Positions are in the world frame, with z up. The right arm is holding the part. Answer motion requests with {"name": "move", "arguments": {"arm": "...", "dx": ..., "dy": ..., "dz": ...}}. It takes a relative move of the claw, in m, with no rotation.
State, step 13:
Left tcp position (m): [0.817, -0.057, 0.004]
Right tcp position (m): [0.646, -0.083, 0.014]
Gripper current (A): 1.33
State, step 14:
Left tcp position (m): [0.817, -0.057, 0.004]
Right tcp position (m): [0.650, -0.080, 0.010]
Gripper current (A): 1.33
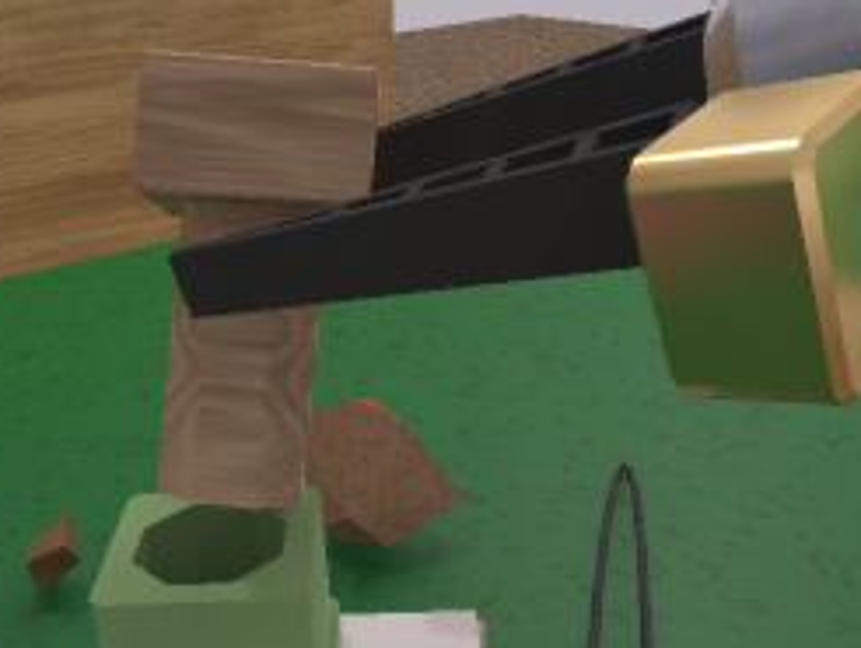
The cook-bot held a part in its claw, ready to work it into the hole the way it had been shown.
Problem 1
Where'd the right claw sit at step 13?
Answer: [0.646, -0.083, 0.014]

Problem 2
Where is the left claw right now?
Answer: [0.817, -0.057, 0.004]

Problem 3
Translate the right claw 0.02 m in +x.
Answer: {"name": "move", "arguments": {"arm": "right", "dx": 0.020, "dy": 0.000, "dz": 0.000}}

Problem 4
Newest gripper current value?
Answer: 1.33 A
